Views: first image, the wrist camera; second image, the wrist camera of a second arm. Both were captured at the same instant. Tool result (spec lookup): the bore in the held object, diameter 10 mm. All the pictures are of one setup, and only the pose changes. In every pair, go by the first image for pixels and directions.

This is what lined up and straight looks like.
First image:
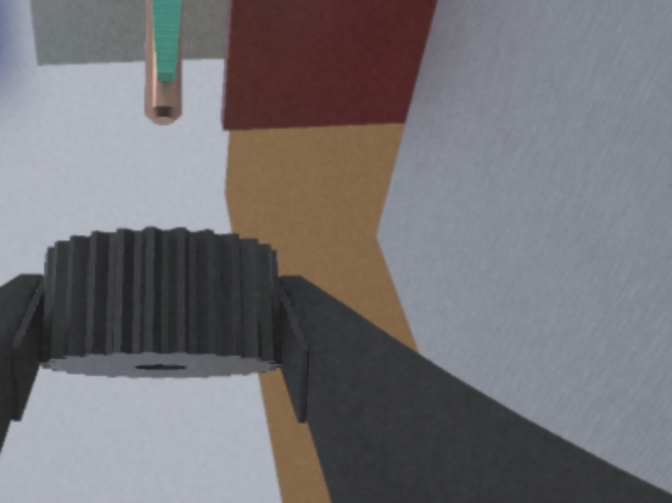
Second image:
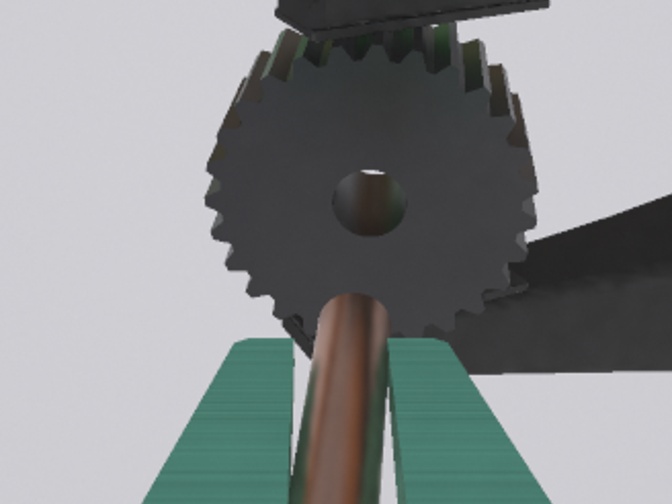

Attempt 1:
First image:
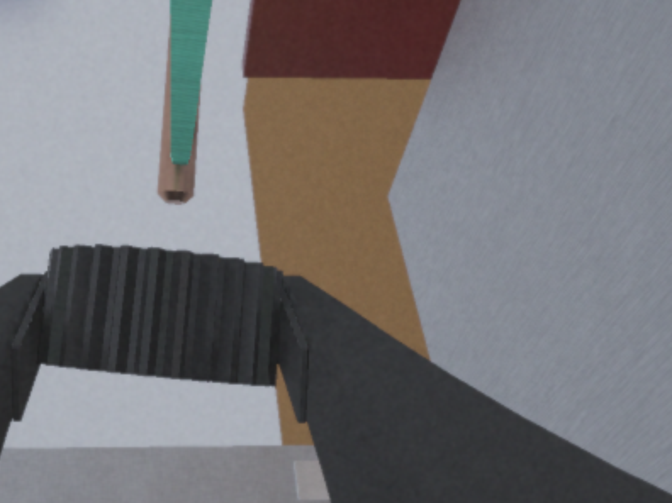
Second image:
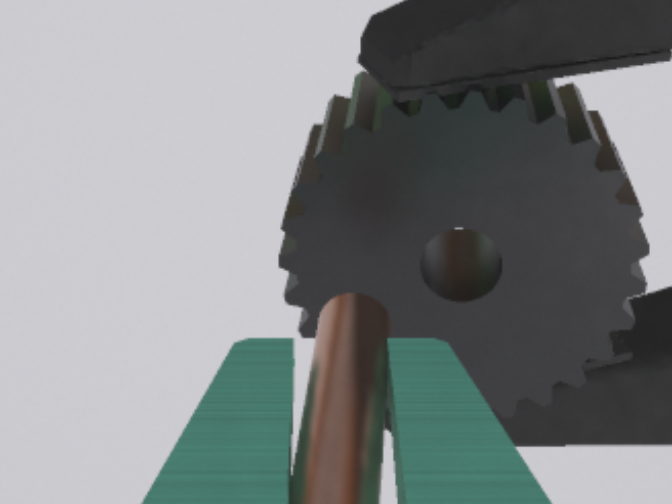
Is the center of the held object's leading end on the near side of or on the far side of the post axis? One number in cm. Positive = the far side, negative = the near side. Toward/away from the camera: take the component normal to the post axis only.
-1.20
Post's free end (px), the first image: (174, 202)
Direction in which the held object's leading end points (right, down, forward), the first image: [0.09, -0.96, 0.26]

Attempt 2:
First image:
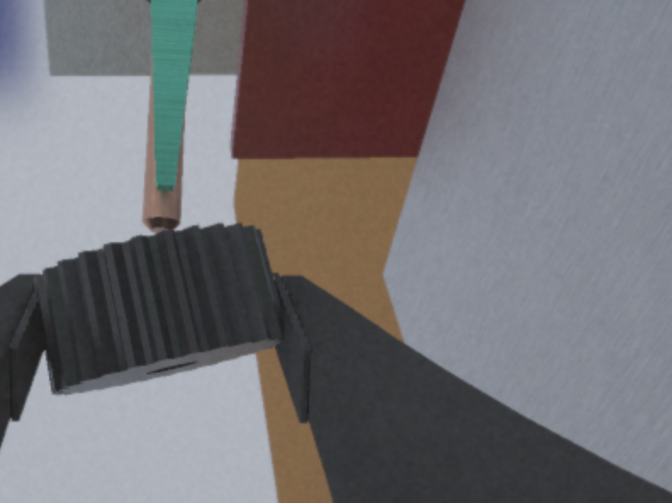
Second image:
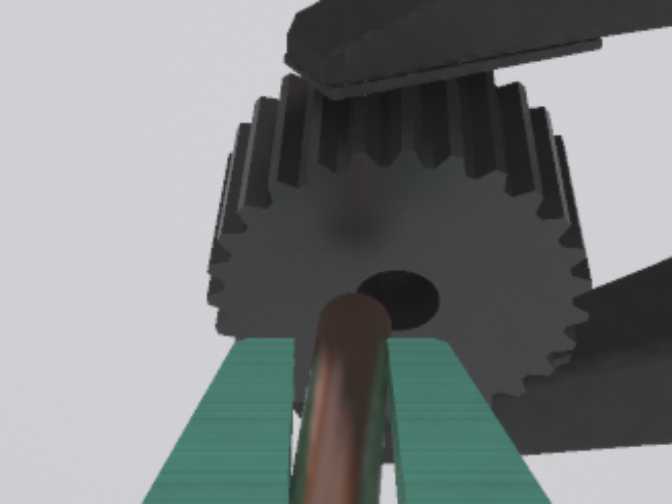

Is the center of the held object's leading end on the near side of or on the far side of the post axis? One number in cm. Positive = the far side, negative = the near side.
-0.44
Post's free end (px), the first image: (160, 230)
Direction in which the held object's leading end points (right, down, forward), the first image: [-0.22, -0.92, 0.32]

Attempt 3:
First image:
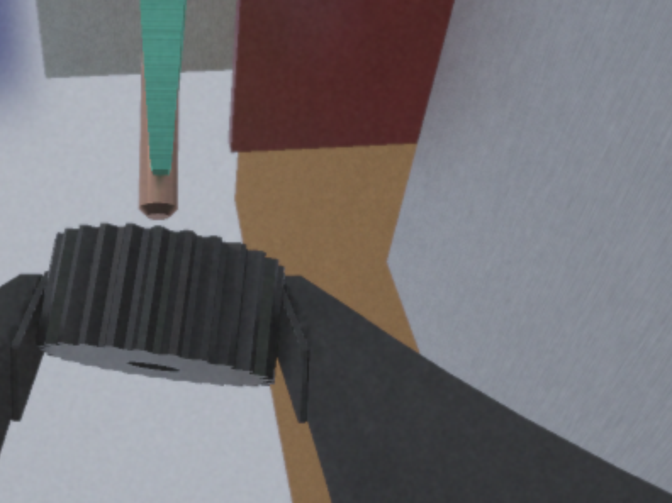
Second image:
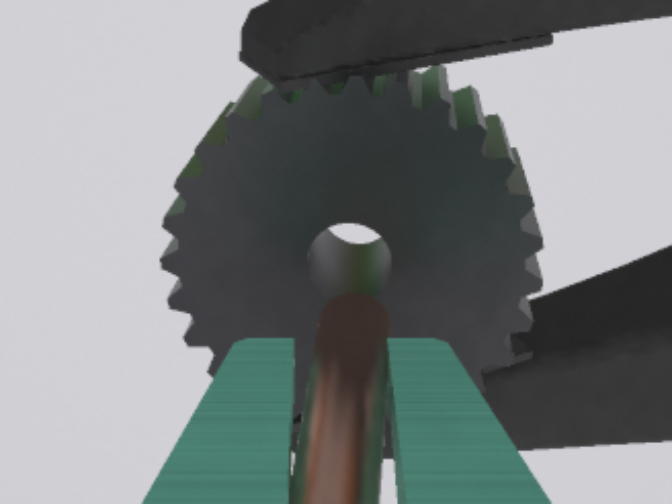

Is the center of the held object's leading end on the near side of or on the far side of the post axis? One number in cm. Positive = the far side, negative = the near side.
0.12
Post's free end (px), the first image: (158, 217)
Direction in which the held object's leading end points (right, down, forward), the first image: [0.14, -0.92, 0.36]

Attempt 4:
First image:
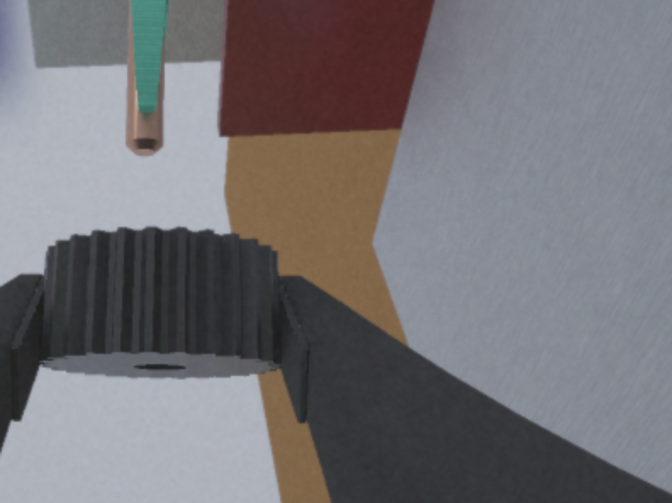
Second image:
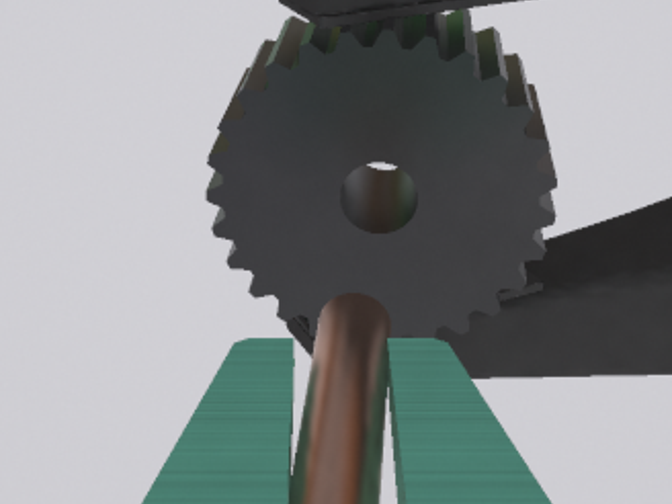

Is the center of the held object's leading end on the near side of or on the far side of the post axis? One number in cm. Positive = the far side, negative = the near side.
-0.16
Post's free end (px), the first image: (144, 152)
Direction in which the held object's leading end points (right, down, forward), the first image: [0.01, -0.93, 0.37]

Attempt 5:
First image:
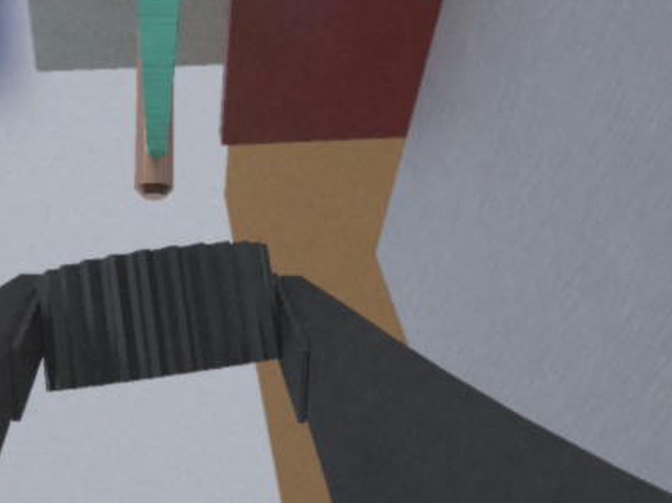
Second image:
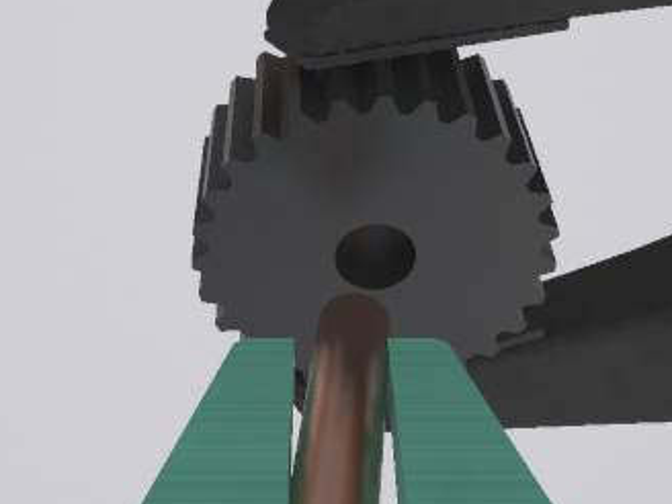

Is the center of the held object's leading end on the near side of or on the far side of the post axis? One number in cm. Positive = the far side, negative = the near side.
-0.15
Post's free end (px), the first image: (153, 197)
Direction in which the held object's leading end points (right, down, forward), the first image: [-0.14, -0.96, 0.25]
